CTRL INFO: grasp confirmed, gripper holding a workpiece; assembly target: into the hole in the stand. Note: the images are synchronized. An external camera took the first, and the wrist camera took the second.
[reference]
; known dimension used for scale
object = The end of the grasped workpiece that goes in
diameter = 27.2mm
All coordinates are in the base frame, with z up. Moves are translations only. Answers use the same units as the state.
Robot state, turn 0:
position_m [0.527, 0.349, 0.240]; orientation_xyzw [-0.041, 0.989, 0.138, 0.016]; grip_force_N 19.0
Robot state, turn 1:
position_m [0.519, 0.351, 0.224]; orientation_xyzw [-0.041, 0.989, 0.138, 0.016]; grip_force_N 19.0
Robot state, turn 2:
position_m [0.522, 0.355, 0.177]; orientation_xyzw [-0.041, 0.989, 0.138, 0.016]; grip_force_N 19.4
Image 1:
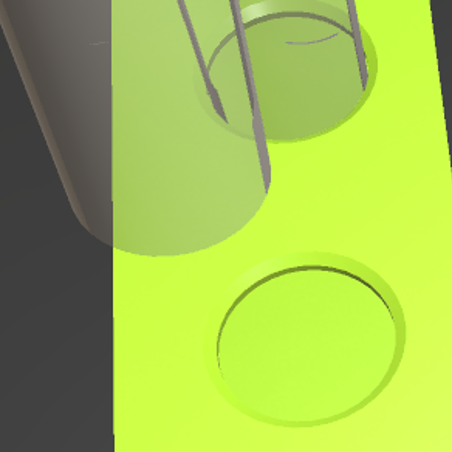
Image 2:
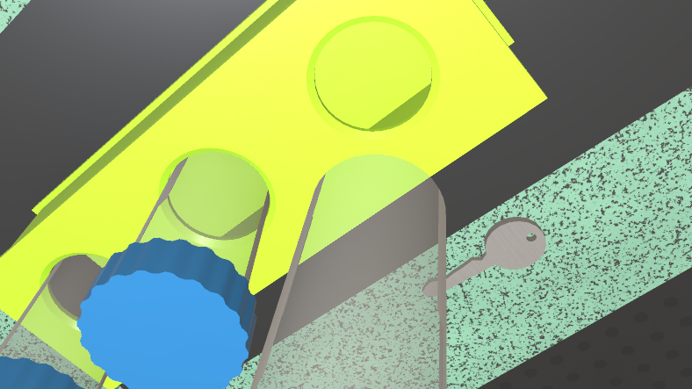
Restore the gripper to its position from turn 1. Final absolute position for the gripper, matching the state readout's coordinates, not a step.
[0.519, 0.351, 0.224]
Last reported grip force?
19.4 N
